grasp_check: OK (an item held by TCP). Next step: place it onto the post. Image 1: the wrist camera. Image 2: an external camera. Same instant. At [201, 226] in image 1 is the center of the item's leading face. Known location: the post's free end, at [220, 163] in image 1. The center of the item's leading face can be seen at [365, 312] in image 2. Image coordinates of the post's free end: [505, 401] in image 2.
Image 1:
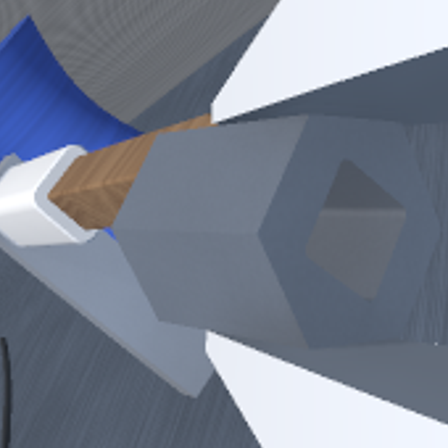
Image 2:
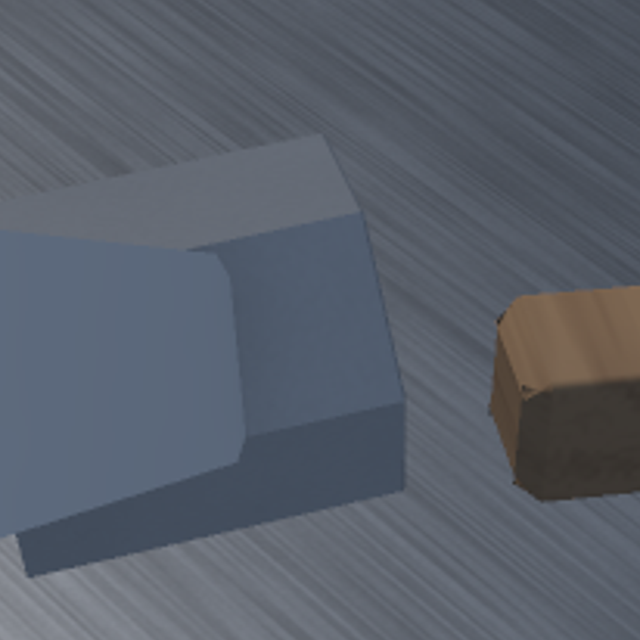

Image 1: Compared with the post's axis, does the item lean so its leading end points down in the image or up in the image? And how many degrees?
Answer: Up, 4°
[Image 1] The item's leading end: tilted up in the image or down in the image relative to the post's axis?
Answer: Up
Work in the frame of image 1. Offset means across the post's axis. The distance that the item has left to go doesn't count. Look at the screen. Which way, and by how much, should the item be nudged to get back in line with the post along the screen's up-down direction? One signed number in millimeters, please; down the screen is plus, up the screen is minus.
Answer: -9 mm
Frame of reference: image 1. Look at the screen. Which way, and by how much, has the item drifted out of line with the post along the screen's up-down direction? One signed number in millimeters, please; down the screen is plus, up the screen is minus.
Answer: +9 mm
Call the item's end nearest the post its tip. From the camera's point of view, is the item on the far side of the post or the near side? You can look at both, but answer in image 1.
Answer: The near side
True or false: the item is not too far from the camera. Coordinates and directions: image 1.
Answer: True
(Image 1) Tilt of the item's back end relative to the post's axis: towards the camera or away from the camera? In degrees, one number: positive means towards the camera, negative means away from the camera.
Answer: -7
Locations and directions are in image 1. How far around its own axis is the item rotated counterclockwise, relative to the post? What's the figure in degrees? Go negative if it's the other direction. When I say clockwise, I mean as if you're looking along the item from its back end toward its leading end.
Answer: 10
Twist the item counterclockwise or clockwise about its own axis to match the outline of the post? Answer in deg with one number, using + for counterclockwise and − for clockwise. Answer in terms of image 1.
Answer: -10
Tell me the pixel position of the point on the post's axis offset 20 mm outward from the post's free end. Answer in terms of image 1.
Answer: [287, 150]
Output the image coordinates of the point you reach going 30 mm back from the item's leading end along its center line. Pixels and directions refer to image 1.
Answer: [342, 230]
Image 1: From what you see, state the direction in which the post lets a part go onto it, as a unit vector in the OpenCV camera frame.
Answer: [-0.42, 0.02, 0.91]
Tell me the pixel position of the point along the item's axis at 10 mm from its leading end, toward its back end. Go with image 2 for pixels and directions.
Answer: [251, 338]
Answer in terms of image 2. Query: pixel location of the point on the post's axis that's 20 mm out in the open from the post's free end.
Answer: [265, 424]
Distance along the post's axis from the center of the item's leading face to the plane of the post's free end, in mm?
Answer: 9 mm
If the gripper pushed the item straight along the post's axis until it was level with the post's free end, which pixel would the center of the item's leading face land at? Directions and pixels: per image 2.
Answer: [469, 303]
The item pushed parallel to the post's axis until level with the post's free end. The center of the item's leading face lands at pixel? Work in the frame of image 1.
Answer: [175, 228]
